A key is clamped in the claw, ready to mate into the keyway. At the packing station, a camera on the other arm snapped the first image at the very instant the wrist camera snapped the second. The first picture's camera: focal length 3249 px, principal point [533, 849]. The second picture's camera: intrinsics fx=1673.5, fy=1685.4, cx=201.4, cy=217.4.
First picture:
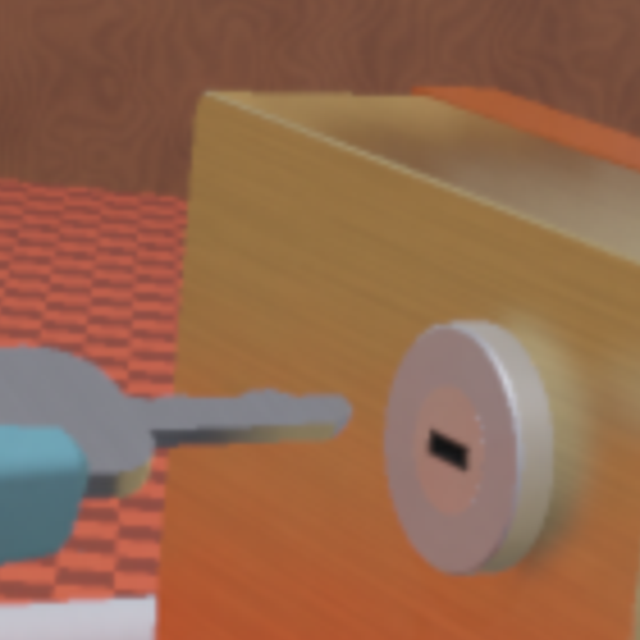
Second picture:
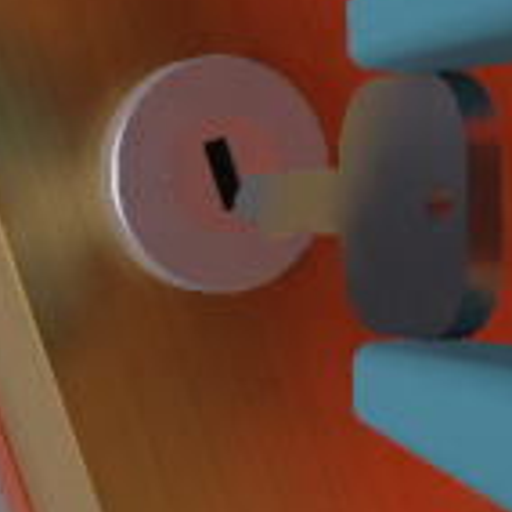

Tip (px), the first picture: [345, 410]
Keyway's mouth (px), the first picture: [448, 450]
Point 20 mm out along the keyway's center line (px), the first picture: [273, 458]
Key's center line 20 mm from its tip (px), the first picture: [162, 417]
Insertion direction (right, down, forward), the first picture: [0.82, -0.11, 0.55]
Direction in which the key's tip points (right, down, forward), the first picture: [0.82, -0.11, 0.55]
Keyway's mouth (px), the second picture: [224, 173]
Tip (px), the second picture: [244, 210]
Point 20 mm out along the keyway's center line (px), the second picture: [307, 167]
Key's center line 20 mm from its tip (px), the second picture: [335, 207]
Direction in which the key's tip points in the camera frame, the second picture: [-0.38, 0.01, 0.93]
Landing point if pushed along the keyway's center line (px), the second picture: [202, 211]
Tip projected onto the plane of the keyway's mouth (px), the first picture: [437, 406]
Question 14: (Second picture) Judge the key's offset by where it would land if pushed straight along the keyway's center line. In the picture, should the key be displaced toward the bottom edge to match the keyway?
No
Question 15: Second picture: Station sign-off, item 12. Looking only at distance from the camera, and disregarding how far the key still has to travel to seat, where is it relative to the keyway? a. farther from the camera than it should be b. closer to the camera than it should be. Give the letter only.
b
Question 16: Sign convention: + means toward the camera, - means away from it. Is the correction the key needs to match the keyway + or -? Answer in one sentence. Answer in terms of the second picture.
The correction is -.
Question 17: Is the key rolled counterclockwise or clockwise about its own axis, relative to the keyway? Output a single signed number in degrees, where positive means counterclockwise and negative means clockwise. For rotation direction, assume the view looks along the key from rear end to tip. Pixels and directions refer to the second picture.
-19
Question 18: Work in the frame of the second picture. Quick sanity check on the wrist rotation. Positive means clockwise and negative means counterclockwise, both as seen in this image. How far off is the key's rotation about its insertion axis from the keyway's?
19°
